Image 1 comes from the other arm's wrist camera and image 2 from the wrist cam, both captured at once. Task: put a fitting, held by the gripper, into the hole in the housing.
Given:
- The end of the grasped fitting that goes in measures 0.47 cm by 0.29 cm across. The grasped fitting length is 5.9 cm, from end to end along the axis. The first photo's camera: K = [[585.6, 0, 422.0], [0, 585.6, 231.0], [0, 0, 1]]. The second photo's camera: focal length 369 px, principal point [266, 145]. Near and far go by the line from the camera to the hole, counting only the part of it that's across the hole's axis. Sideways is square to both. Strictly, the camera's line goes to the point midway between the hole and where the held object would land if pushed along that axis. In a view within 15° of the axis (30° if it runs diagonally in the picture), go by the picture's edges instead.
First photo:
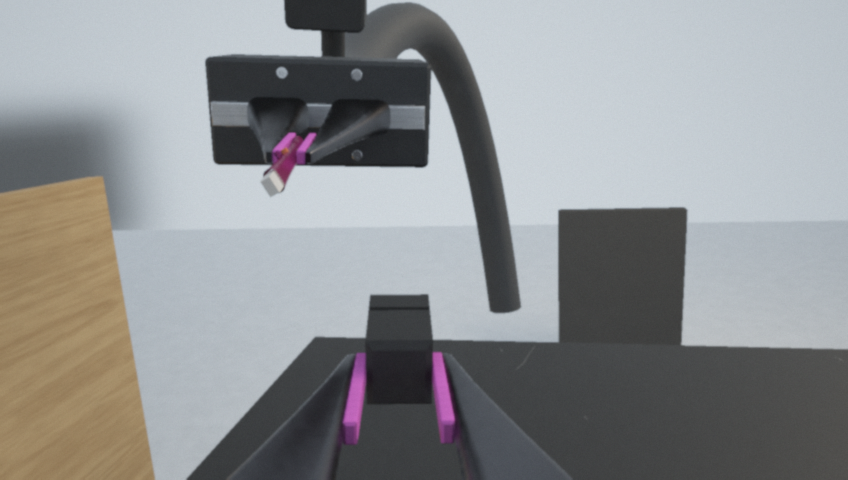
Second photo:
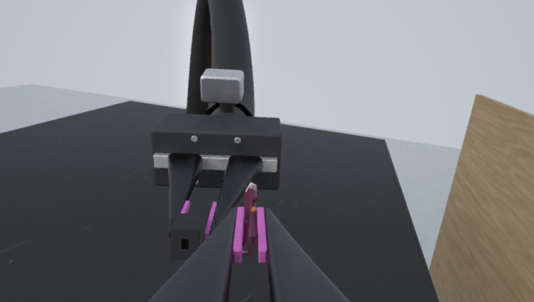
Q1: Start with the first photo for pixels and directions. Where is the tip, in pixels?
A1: [269, 187]
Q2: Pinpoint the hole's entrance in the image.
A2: [399, 322]
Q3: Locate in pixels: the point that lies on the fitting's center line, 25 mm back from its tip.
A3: [284, 166]
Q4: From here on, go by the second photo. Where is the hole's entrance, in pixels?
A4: [184, 244]
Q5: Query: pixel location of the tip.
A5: [250, 187]
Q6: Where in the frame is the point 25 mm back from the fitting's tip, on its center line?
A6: [250, 206]
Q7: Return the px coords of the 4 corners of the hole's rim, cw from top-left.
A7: [181, 239], [188, 239], [188, 249], [181, 249]
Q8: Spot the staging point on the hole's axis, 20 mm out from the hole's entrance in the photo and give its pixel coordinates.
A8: [175, 263]
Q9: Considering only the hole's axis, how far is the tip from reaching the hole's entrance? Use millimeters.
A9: 9.5 mm
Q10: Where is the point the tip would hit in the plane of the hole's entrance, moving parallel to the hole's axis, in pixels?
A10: [251, 182]
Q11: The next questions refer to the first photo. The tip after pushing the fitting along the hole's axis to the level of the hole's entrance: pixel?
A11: [261, 198]
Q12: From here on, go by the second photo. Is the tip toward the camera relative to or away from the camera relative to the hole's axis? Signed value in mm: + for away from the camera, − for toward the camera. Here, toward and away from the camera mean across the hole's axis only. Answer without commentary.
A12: -41.8
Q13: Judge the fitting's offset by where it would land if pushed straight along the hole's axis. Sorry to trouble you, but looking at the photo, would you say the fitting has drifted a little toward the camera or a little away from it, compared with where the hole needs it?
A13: toward
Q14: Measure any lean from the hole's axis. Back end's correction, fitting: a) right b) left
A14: b
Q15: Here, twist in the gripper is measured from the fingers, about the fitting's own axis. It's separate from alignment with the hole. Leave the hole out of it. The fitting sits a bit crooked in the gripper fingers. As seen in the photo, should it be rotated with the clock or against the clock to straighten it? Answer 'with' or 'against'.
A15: against
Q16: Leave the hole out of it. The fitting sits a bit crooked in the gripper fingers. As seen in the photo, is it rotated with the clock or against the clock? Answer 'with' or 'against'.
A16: with
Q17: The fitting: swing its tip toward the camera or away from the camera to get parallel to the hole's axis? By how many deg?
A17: 1° away
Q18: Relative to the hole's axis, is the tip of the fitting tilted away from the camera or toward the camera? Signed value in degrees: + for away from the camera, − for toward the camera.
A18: -1
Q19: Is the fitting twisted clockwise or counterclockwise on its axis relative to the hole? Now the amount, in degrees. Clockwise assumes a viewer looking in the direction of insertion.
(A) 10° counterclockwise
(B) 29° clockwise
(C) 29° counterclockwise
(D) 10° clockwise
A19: B
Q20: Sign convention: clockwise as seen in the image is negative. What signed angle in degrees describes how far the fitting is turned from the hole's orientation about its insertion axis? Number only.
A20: -29
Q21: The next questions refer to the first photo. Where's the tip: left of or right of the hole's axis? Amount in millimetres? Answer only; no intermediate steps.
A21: 40.1 mm left
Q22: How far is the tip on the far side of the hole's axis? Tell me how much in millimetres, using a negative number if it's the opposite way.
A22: -23.2
